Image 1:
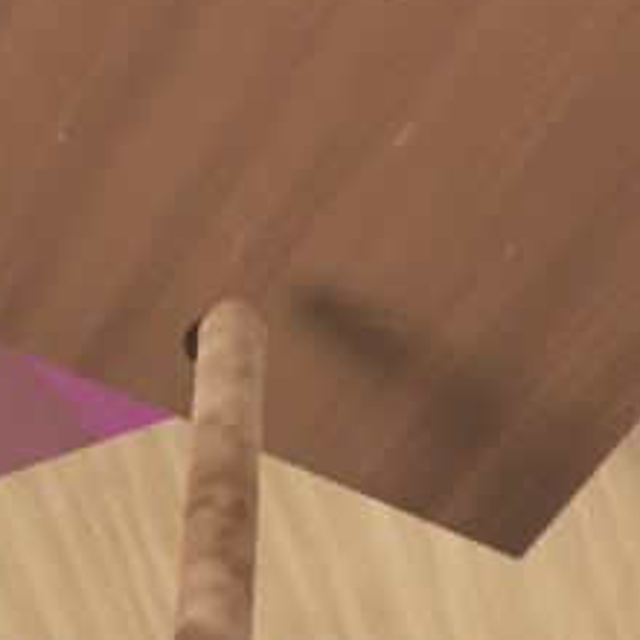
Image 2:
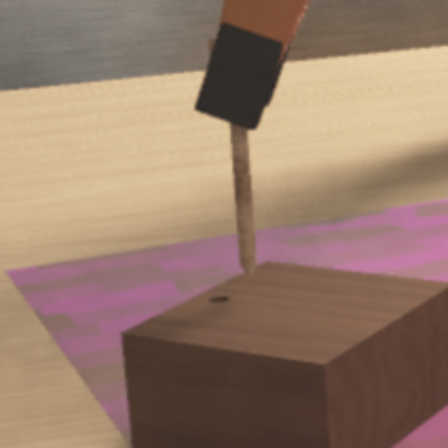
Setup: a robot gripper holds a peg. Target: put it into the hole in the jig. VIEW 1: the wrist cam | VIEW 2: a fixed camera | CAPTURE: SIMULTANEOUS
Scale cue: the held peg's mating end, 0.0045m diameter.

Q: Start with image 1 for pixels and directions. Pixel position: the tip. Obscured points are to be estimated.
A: (234, 308)

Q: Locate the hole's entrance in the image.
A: (219, 343)

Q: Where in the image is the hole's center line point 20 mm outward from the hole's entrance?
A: (222, 530)

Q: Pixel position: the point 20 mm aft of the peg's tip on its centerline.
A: (221, 504)

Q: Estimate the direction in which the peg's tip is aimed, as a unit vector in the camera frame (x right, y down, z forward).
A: [0.13, -0.56, 0.82]

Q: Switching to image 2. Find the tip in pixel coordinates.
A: (249, 273)

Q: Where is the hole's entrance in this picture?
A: (218, 299)

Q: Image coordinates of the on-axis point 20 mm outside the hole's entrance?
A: (212, 224)

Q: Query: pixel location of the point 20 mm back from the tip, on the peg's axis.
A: (243, 197)

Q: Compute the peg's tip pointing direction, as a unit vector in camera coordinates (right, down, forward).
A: [0.06, 0.99, 0.15]

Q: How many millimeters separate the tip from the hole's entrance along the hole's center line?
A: 6.8 mm

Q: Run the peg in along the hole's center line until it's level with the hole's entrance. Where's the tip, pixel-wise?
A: (251, 299)

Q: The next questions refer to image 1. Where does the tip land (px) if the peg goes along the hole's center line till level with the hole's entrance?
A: (232, 250)

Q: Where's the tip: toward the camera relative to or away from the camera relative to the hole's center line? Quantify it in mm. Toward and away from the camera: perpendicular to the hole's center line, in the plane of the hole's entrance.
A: 8.4 mm toward

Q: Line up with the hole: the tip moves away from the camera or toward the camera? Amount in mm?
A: 8.4 mm away

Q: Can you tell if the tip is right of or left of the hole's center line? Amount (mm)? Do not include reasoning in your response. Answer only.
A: 1.1 mm right

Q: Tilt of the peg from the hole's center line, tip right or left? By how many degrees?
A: 3 degrees right

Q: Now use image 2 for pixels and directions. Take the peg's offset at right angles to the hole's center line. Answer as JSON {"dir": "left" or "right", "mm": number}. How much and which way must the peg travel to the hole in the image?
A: {"dir": "left", "mm": 8.2}

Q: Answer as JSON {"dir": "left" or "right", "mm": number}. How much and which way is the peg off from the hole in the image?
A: {"dir": "right", "mm": 8.2}
